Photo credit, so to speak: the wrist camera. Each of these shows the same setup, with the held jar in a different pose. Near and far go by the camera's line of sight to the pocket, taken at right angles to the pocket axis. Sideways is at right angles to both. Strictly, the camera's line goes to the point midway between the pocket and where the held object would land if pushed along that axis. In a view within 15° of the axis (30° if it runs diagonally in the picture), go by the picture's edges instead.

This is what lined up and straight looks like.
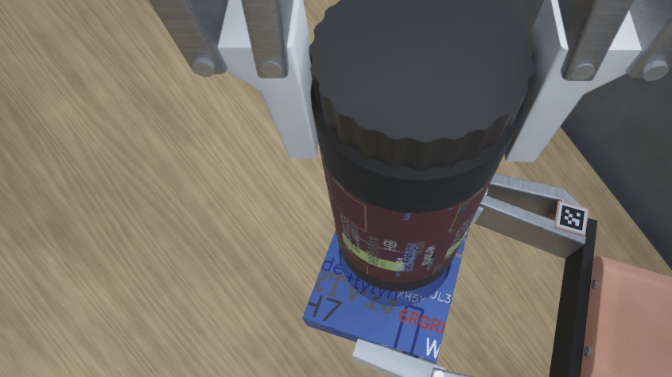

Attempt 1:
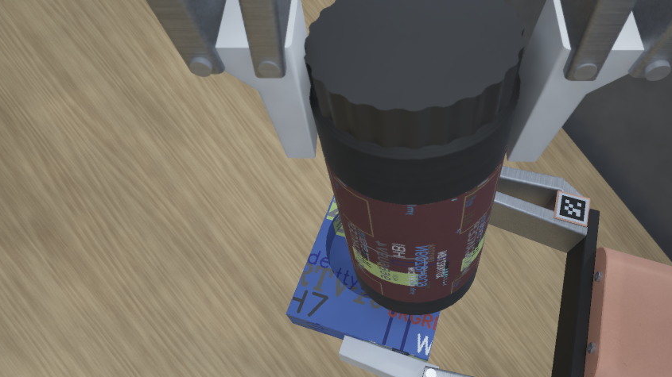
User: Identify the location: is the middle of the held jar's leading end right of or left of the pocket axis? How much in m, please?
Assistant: Right, 0.014 m
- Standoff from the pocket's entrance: 0.009 m

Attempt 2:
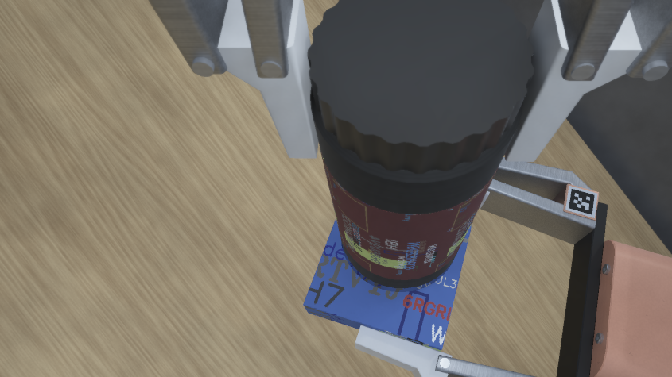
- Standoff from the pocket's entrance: 0.011 m

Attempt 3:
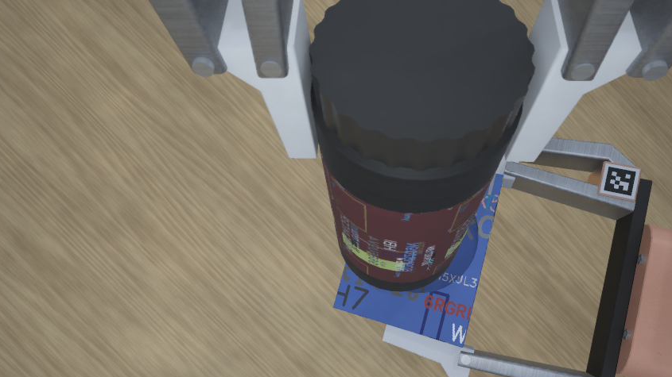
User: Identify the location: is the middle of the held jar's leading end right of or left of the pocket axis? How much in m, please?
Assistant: Left, 0.008 m
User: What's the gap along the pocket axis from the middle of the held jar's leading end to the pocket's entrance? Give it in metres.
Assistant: Can't tell exactly from nearly end-on: roughly 0.004 to 0.028 m. A look from the side would settle it.

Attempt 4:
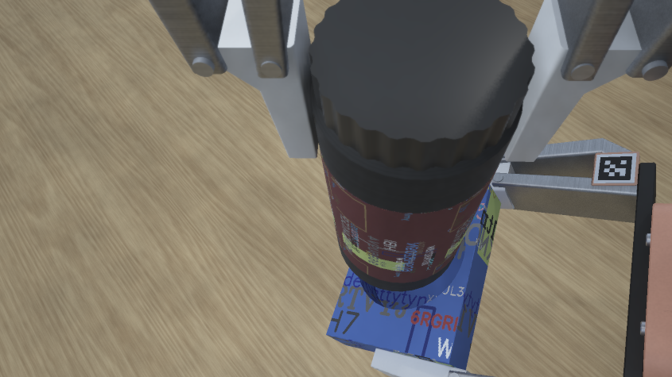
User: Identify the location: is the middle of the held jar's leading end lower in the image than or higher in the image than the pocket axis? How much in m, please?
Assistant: Higher, 0.003 m
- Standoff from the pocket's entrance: 0.014 m

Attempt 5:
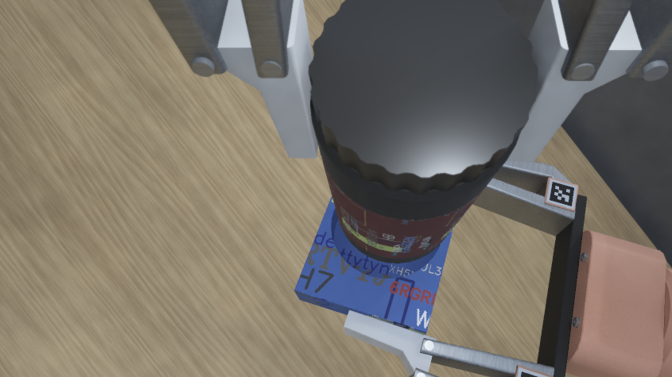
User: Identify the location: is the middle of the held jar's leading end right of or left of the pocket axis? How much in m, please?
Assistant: Right, 0.003 m
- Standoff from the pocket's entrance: 0.019 m

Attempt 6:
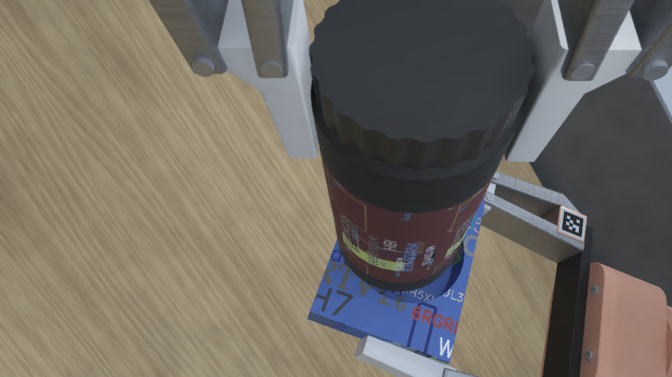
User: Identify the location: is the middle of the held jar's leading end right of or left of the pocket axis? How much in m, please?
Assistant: Left, 0.007 m
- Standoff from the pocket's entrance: 0.009 m

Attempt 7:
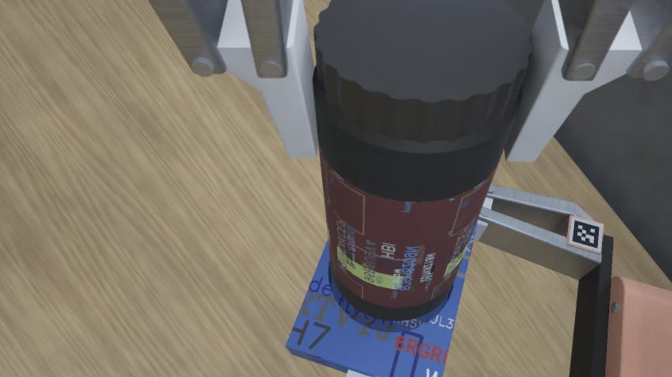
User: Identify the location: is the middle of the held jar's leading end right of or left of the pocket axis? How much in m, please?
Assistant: Right, 0.001 m
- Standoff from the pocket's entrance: 0.005 m
